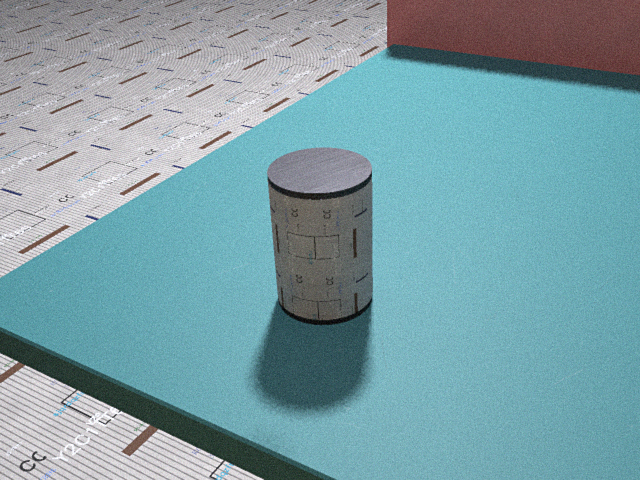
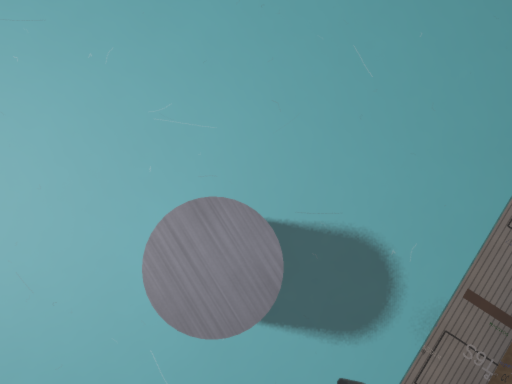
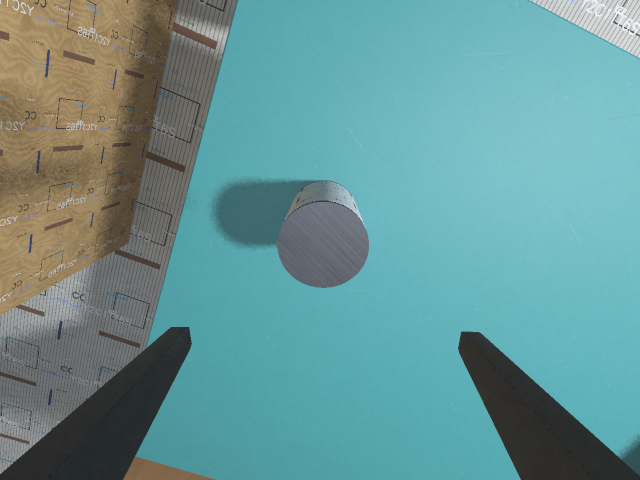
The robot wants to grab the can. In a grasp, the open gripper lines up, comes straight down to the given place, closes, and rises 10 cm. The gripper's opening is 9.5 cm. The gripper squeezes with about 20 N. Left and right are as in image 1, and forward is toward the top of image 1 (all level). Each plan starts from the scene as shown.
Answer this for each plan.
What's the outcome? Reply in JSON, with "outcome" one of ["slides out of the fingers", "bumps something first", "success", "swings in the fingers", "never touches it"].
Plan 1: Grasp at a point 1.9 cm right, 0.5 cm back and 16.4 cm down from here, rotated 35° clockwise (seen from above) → {"outcome": "success"}
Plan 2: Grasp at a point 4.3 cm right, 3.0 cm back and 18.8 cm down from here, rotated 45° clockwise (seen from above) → {"outcome": "slides out of the fingers"}
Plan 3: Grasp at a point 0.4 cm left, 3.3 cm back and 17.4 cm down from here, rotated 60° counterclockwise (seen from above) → {"outcome": "slides out of the fingers"}
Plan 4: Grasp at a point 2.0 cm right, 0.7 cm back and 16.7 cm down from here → {"outcome": "success"}
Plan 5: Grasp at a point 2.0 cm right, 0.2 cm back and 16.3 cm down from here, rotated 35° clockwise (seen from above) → {"outcome": "success"}
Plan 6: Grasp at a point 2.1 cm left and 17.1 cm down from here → {"outcome": "slides out of the fingers"}
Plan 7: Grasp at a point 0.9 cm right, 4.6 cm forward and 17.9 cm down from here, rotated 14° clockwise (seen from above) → {"outcome": "bumps something first"}
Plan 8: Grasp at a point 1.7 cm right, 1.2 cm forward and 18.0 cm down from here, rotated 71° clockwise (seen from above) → {"outcome": "success"}
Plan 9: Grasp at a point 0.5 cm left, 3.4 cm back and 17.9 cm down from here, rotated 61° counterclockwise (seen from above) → {"outcome": "slides out of the fingers"}
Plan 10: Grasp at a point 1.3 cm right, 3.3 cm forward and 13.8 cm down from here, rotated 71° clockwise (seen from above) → {"outcome": "never touches it"}
